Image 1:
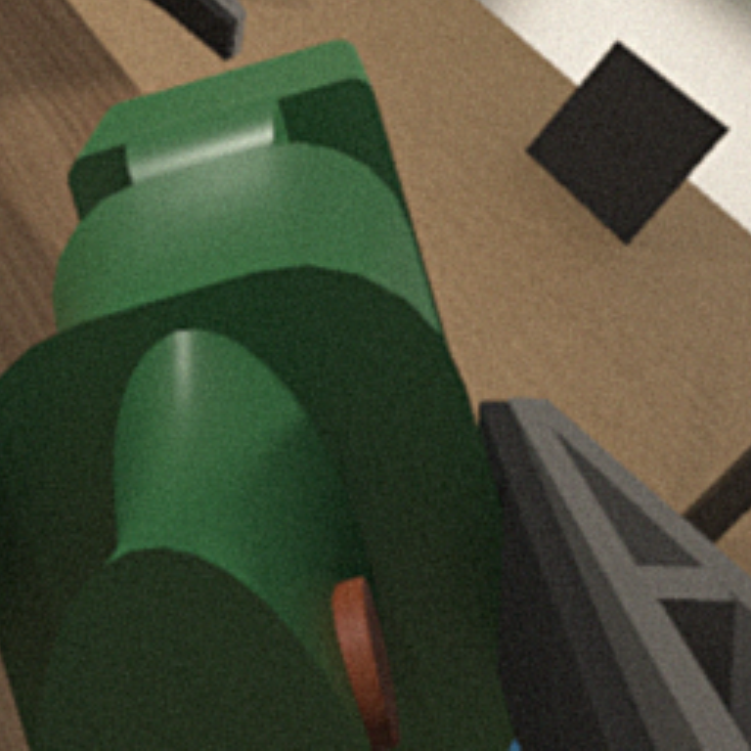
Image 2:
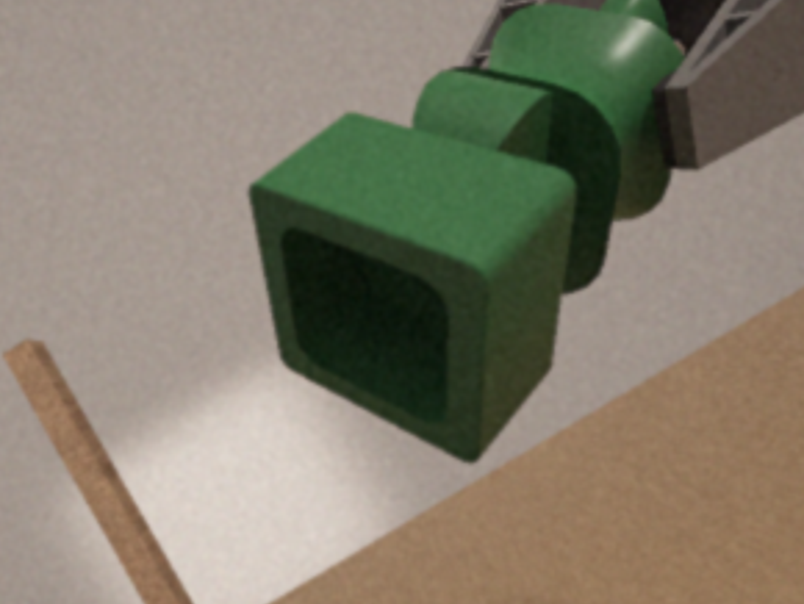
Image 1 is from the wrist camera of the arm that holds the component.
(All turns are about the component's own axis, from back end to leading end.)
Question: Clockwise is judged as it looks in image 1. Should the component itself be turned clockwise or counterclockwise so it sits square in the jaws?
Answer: Clockwise
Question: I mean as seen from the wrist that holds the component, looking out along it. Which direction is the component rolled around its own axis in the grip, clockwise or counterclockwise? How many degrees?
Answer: 19° counterclockwise
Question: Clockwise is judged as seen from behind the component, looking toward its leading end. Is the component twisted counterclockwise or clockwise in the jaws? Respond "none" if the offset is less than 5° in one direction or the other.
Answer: Counterclockwise
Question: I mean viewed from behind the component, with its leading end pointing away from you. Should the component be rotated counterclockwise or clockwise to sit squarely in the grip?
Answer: Clockwise
